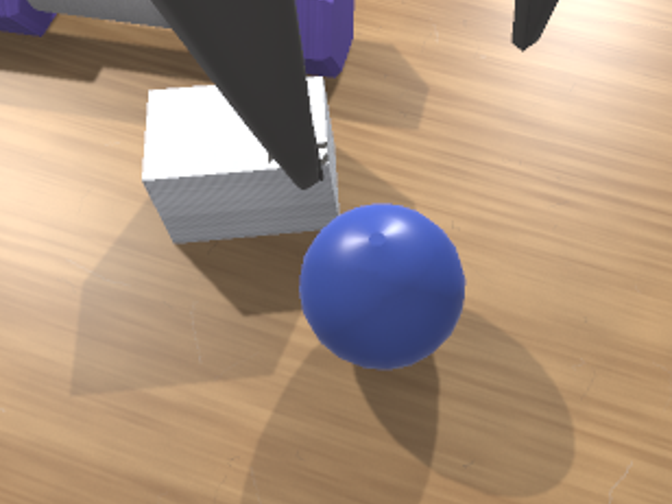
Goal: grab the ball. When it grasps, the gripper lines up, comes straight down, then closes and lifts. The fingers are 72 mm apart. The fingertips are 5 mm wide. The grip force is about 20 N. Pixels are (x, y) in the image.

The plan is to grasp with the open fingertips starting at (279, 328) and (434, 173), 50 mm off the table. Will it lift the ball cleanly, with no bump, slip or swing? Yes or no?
No
